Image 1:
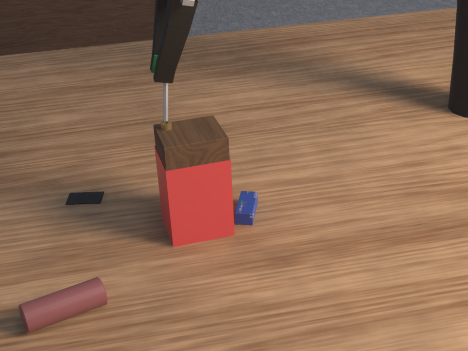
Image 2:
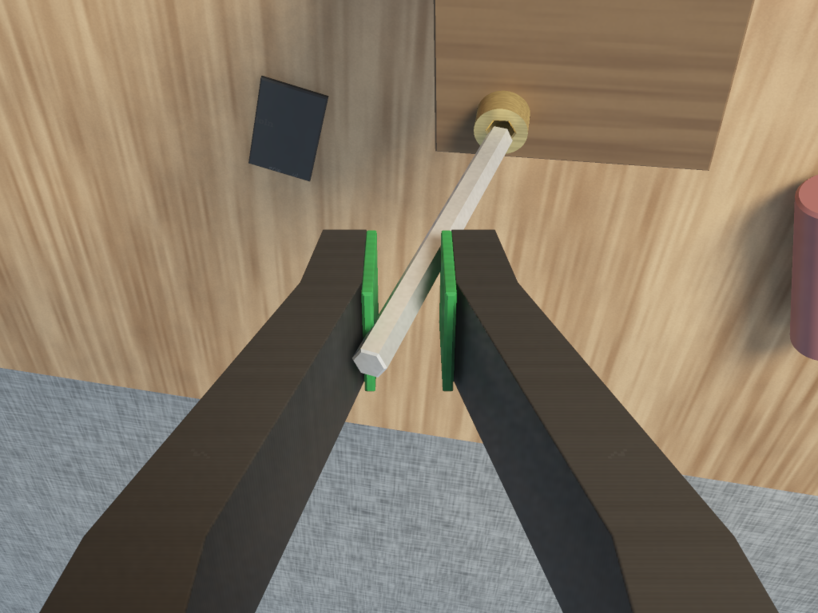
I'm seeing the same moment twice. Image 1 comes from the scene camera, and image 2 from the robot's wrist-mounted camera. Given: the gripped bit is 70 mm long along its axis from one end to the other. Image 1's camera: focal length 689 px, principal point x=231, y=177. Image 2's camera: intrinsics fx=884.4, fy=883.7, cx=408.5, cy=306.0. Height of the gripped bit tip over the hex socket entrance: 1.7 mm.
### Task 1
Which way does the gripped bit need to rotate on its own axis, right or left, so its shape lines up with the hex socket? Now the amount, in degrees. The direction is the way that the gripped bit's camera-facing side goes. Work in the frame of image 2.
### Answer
2.2 degrees left
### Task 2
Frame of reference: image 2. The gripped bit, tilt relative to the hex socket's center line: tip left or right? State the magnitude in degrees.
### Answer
11.1 degrees right
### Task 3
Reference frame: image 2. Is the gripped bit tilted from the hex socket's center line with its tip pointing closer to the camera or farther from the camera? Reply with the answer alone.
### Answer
farther
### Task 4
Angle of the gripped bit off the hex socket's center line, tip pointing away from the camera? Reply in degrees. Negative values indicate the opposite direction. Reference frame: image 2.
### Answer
6.4
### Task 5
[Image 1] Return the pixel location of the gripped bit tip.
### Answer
x=165, y=121
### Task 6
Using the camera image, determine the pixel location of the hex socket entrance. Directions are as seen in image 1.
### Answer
x=165, y=122
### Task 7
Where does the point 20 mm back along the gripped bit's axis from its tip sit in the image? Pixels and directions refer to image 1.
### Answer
x=165, y=101
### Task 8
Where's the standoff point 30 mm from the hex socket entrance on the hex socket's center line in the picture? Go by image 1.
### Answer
x=163, y=94
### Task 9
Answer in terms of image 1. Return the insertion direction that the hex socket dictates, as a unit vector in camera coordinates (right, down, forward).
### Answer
[0.04, 0.87, 0.49]
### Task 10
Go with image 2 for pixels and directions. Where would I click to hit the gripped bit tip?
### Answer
x=499, y=137
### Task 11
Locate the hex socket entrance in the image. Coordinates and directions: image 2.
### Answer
x=500, y=132
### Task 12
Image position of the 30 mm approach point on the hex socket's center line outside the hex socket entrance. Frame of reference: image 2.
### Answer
x=485, y=231
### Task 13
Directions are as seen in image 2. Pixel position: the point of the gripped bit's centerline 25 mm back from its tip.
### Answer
x=462, y=202
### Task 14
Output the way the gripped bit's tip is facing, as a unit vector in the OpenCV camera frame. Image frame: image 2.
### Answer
[0.34, -0.60, 0.73]
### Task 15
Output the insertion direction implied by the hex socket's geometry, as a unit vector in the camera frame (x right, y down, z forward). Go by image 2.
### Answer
[0.16, -0.72, 0.68]
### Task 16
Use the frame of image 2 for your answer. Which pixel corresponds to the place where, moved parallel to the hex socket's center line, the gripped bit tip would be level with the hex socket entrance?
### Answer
x=500, y=132
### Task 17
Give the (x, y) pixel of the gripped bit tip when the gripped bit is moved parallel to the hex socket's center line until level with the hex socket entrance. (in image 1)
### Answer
x=165, y=122
